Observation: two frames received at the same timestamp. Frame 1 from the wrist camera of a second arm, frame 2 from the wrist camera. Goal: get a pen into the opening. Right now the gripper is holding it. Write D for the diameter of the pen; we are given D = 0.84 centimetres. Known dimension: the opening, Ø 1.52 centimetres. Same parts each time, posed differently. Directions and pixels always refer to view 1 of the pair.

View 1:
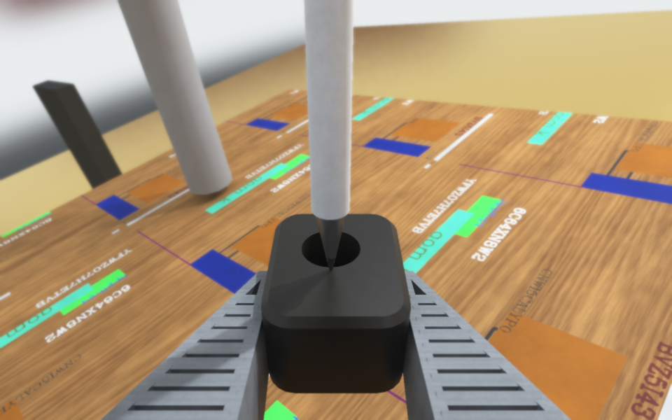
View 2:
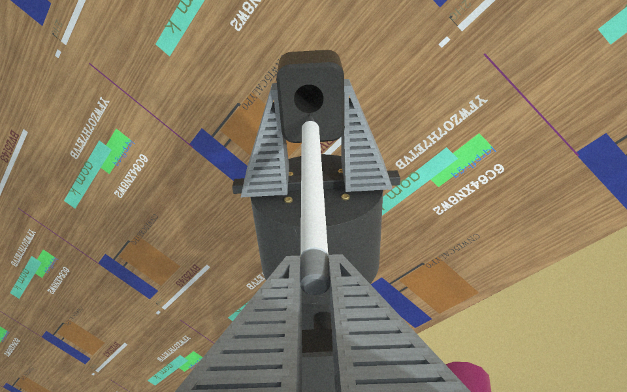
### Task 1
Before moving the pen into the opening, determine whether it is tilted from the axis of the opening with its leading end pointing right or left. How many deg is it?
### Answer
0.0°
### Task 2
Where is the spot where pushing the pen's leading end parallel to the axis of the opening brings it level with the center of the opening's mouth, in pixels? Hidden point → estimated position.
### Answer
[331, 269]

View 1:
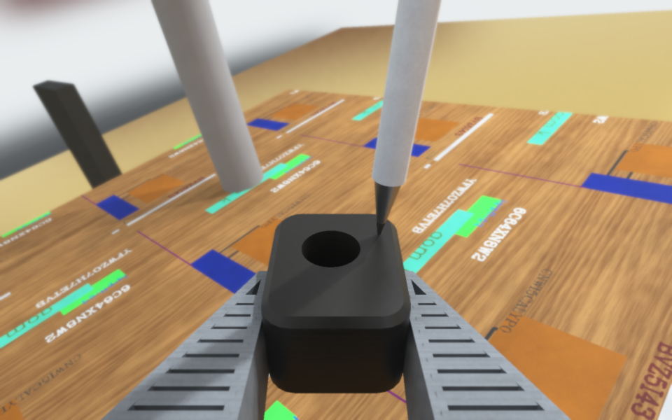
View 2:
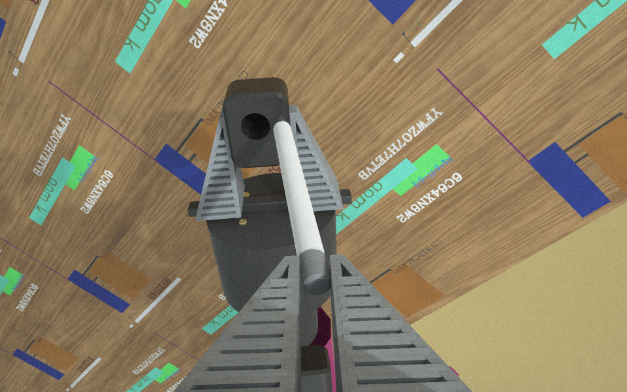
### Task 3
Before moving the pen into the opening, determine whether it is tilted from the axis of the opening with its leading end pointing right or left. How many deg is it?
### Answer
left, 5.0°
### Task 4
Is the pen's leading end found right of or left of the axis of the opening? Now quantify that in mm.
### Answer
right, 12.4 mm
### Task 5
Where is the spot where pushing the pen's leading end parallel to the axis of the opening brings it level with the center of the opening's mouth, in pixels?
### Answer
[378, 234]

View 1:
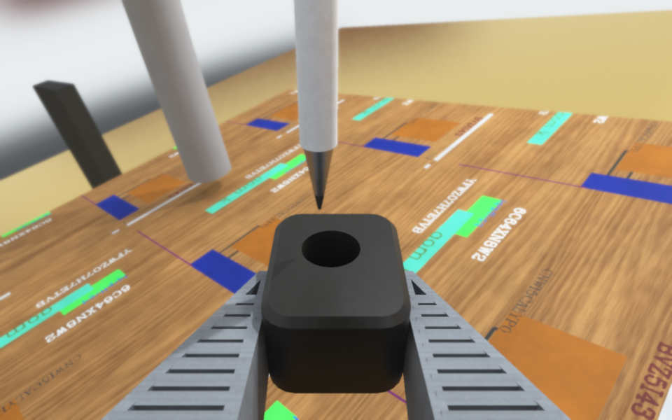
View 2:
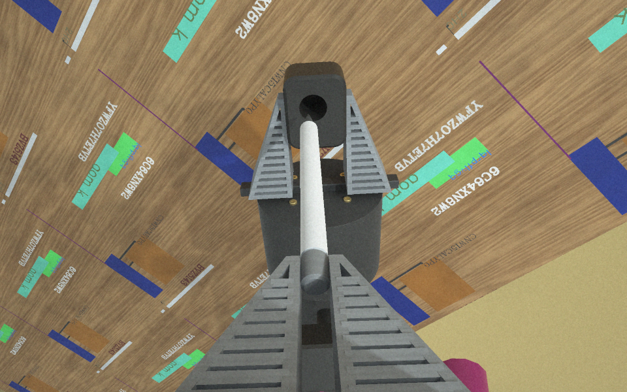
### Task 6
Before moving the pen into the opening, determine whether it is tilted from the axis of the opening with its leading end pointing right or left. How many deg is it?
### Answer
left, 0.3°
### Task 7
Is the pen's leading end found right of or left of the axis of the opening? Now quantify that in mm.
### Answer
left, 2.7 mm
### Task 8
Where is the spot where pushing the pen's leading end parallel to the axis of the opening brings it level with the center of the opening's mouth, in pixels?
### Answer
[320, 245]

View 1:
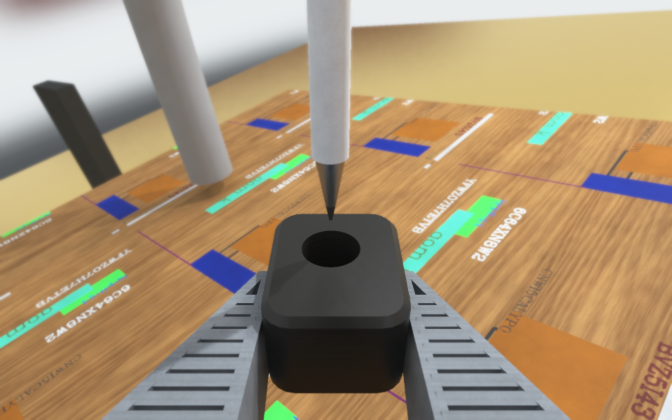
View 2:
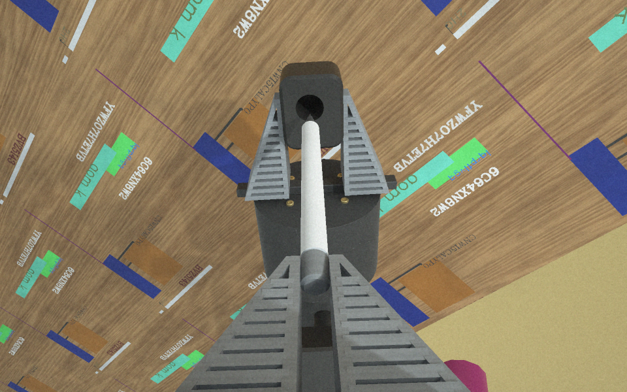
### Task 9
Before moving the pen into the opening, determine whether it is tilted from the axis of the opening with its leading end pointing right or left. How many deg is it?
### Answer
0.0°
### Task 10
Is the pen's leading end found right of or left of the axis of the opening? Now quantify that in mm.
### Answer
0.0 mm
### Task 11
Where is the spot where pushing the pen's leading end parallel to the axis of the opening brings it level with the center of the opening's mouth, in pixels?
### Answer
[330, 248]
